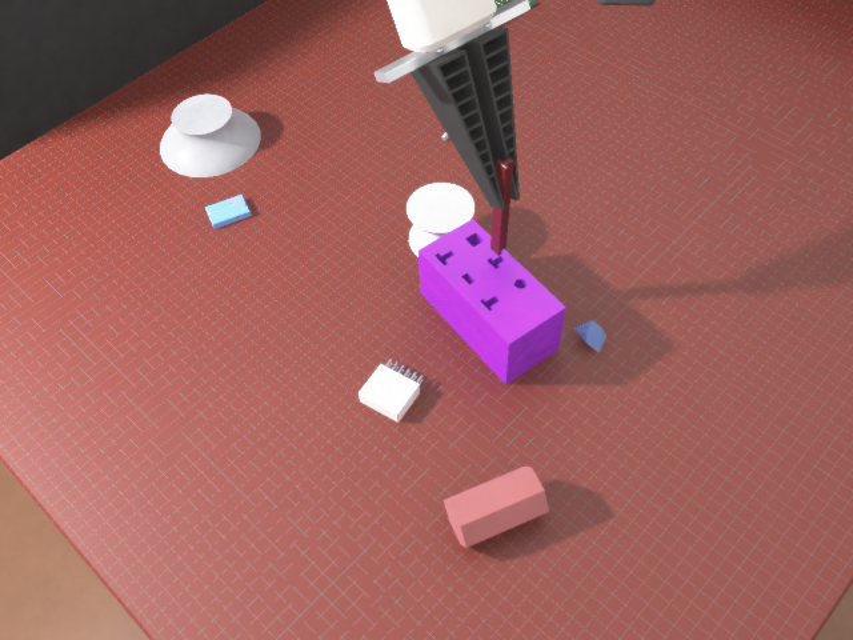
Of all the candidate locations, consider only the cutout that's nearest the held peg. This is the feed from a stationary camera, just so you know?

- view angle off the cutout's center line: 40°
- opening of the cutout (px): (497, 261)
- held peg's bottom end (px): (499, 250)
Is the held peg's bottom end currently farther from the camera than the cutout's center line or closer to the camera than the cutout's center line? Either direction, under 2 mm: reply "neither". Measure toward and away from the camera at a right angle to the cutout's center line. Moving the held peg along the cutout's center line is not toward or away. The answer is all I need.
farther
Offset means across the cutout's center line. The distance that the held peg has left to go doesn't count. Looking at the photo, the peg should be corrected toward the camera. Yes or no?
Yes
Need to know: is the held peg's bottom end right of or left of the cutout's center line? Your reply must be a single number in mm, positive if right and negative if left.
1
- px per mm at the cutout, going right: 1.5
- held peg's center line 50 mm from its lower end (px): (503, 196)
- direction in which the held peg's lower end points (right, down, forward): [0.02, 0.61, 0.79]
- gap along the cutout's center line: 8 mm
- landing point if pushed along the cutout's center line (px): (498, 257)
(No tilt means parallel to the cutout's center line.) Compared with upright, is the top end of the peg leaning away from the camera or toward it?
away
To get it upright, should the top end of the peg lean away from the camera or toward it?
toward
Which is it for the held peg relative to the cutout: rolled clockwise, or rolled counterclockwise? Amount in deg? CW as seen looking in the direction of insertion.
Unclear from this view: somewhere between 13° clockwise and 18° counterclockwise. A closer look or another angle would help.
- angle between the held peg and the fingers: 27°
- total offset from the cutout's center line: 4 mm
